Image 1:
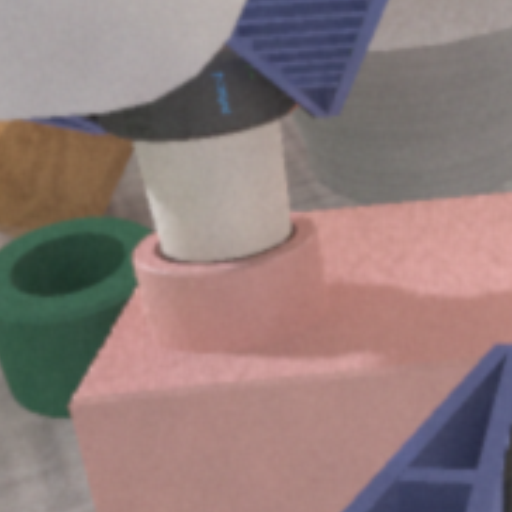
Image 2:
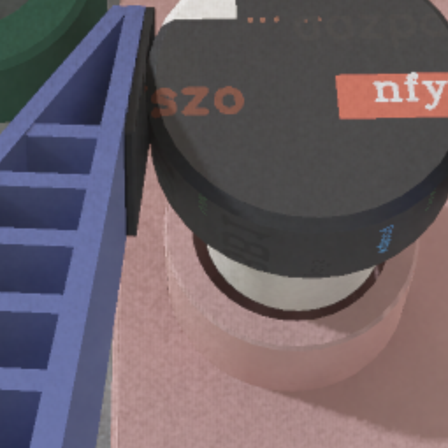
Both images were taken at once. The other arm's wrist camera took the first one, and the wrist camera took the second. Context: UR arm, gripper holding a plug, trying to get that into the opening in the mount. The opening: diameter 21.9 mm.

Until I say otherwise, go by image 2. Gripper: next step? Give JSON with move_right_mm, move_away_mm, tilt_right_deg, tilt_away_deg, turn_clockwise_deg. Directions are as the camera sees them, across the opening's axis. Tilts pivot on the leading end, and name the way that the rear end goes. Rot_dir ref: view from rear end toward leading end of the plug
{"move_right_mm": -0.3, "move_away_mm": 0.0, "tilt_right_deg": 0, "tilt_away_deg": 0, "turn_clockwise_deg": 0}
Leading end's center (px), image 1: [227, 237]
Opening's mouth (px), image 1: [225, 238]
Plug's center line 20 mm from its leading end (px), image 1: [203, 111]
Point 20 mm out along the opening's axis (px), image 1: [201, 112]
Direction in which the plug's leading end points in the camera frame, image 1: [0.07, 0.91, 0.41]
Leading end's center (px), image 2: [293, 224]
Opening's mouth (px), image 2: [290, 225]
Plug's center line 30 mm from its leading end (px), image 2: [308, 81]
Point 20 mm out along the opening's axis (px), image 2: [300, 135]
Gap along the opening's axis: 0.2 mm
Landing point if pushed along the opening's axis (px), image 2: [293, 225]
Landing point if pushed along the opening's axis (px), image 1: [227, 238]
